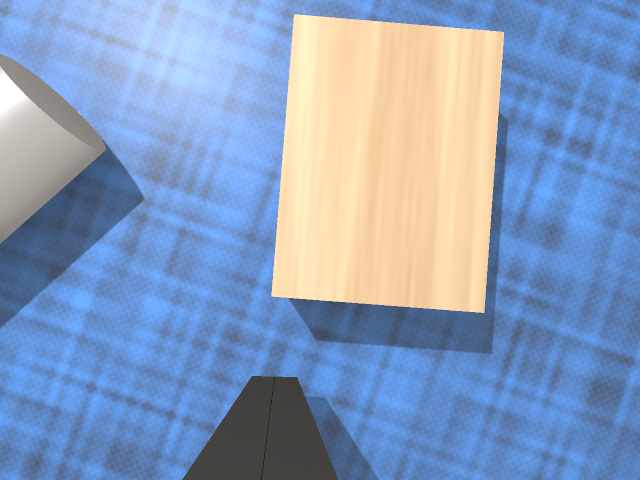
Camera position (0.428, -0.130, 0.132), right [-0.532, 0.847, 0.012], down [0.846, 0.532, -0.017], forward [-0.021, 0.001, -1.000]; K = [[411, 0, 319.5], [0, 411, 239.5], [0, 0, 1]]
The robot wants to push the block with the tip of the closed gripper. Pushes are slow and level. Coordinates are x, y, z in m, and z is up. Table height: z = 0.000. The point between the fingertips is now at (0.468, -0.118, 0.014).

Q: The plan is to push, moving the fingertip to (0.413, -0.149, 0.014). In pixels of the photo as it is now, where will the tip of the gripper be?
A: (284, 167)

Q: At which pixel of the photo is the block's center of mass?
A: (380, 172)

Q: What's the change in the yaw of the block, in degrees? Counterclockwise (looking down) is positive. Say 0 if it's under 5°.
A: -33

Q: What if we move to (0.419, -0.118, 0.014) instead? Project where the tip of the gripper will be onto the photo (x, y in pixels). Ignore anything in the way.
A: (368, 241)

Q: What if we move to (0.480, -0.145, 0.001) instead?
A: (187, 360)

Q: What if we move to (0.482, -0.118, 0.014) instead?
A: (249, 430)
